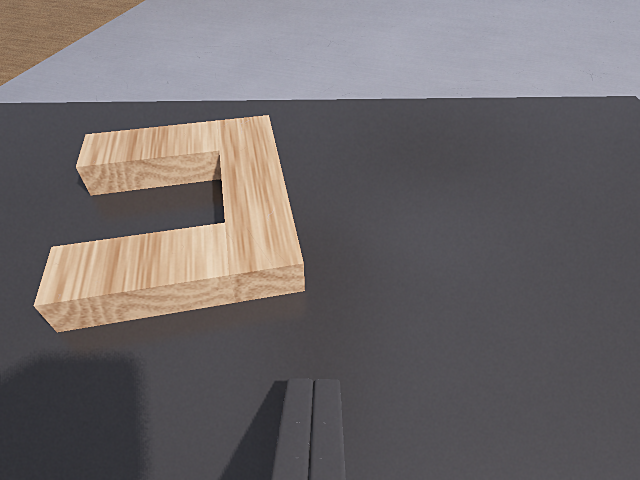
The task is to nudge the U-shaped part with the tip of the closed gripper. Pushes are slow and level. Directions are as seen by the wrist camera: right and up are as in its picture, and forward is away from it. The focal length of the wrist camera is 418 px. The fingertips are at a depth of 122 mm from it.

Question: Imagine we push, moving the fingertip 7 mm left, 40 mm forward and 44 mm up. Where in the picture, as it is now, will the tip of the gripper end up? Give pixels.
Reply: (297, 246)

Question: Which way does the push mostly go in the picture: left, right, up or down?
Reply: up

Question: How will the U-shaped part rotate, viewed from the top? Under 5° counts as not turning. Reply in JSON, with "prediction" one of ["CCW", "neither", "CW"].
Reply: {"prediction": "CCW"}
